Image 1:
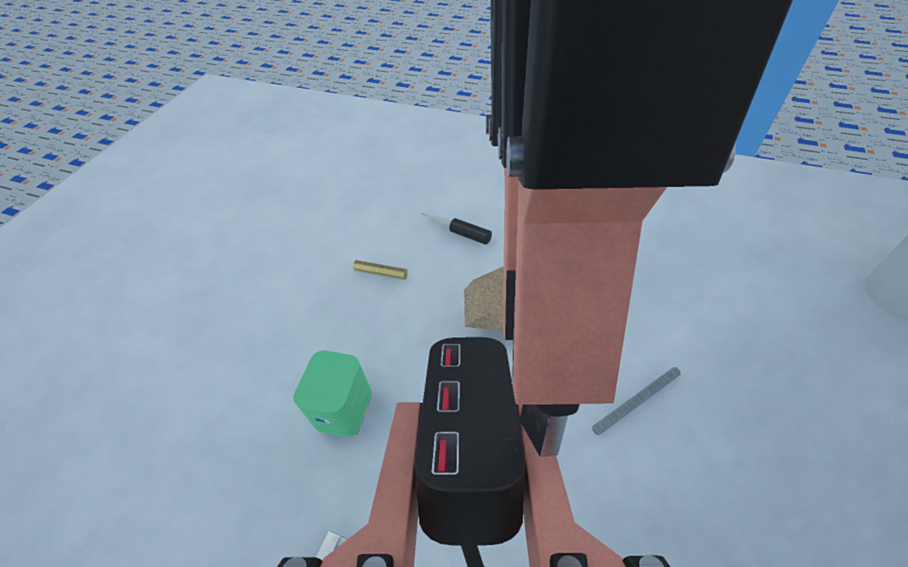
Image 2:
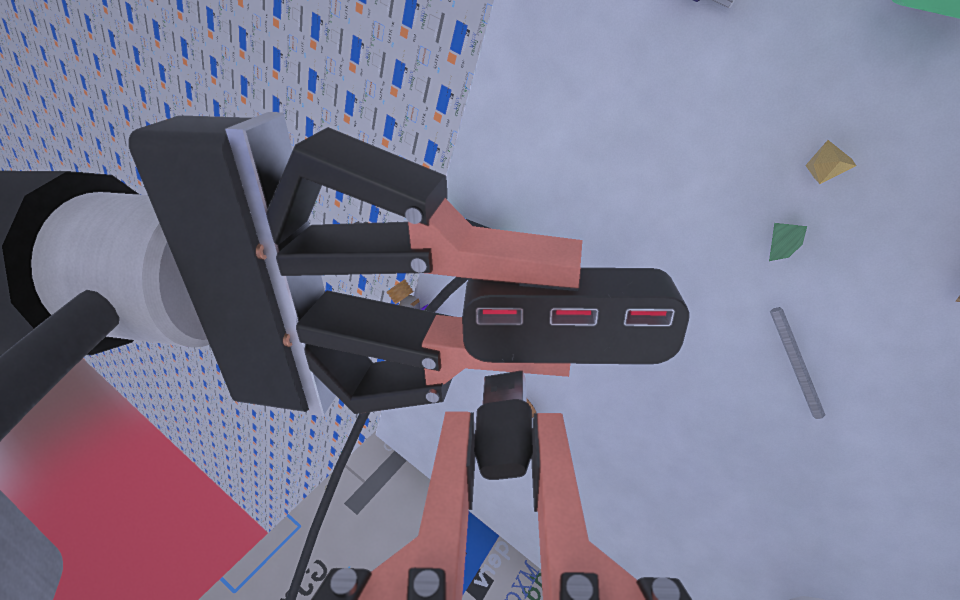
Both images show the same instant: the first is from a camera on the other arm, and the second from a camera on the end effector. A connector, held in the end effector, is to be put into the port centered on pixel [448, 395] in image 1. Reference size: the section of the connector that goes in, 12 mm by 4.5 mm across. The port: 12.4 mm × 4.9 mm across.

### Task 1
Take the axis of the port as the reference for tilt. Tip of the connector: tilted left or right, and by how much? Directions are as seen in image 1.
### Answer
Left by 8°
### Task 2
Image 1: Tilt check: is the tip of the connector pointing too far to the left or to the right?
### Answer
left
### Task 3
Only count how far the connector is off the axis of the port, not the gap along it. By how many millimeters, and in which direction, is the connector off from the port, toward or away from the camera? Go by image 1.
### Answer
18 mm toward the camera
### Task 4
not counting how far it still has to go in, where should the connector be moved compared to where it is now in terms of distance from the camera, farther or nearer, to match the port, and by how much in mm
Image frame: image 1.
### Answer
farther, 18 mm
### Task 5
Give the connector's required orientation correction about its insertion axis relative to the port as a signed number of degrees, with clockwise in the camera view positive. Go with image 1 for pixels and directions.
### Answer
16°
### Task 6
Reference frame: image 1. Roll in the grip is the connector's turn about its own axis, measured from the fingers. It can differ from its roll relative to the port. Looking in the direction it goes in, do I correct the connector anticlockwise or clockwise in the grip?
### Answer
clockwise
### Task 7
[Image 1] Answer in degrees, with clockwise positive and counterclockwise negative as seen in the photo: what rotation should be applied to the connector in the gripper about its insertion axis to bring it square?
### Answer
+16°
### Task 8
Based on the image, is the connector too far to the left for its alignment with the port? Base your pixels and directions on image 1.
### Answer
No
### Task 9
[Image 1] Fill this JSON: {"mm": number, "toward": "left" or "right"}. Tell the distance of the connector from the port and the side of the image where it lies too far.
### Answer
{"mm": 22, "toward": "right"}
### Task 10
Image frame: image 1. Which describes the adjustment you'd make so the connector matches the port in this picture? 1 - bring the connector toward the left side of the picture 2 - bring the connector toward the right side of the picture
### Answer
1
